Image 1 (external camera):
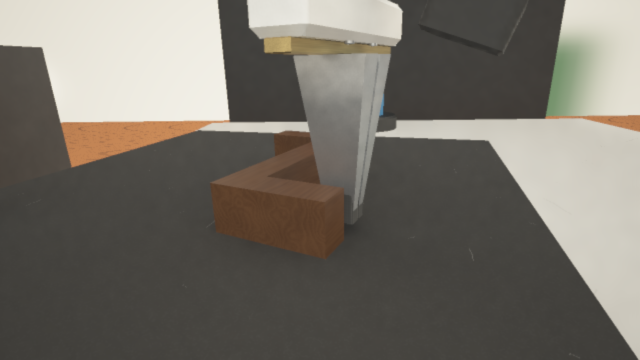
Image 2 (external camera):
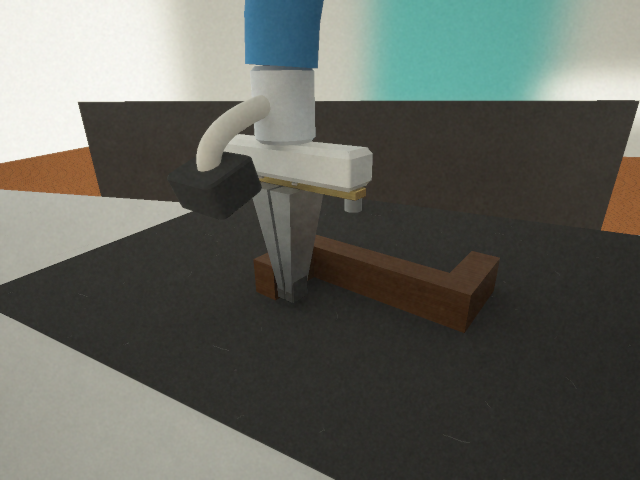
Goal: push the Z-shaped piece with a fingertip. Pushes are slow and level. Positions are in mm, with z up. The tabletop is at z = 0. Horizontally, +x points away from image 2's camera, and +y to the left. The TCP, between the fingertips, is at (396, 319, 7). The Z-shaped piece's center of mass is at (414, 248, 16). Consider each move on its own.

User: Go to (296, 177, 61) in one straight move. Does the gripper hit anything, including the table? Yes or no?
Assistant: No

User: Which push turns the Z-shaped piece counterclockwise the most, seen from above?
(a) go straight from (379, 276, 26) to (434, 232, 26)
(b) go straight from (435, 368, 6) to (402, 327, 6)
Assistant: (b)

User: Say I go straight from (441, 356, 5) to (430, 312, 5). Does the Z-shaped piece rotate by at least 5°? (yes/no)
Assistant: no

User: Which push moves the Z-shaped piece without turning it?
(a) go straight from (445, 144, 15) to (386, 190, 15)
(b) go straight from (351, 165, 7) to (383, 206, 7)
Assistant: (b)

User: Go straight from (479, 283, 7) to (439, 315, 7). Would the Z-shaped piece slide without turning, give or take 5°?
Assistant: No

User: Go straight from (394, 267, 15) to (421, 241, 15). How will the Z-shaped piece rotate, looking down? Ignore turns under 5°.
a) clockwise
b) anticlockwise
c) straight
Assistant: c

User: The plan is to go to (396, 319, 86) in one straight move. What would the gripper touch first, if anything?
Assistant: Nothing

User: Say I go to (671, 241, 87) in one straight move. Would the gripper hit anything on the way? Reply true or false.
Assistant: true

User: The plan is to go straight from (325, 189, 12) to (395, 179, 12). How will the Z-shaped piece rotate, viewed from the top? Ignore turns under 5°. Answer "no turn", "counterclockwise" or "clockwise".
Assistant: counterclockwise

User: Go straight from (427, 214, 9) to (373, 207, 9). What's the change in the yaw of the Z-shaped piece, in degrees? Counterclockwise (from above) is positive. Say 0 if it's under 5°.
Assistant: -14

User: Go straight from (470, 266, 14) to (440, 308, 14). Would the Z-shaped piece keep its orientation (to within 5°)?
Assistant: No.

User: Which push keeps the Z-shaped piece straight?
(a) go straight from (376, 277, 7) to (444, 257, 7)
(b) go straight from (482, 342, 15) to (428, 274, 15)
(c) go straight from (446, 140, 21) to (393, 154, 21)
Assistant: (b)

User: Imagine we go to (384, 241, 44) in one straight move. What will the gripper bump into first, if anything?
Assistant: Nothing

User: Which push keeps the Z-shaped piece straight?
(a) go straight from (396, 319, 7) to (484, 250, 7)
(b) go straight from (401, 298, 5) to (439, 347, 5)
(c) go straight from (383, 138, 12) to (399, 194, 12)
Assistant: (c)
